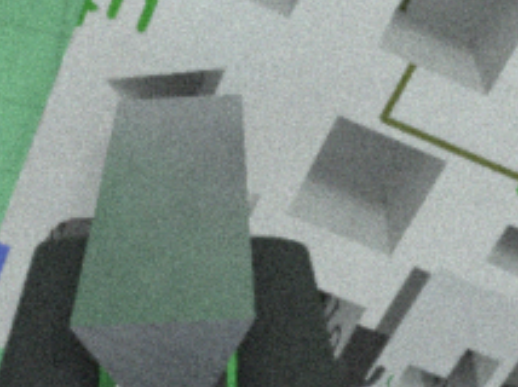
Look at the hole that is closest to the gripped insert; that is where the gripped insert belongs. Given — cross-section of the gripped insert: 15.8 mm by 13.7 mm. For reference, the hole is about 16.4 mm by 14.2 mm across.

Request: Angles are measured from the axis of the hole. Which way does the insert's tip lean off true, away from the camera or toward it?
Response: Away
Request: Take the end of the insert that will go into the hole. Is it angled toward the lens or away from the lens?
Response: Away from the lens
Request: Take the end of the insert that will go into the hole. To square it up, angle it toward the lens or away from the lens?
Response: Toward the lens
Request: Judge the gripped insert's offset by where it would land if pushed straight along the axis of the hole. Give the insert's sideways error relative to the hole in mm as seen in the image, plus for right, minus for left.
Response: +2.1 mm
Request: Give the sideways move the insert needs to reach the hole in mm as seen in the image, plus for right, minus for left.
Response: -2.1 mm
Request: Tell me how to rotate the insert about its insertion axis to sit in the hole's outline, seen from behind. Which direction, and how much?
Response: Counterclockwise, 4 degrees
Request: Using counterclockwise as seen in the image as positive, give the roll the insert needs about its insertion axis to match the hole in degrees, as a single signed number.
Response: 4
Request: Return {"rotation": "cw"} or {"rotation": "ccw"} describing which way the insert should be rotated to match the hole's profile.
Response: {"rotation": "ccw"}
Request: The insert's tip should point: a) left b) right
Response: b
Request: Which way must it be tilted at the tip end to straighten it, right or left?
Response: right
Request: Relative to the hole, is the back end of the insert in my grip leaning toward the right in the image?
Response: Yes
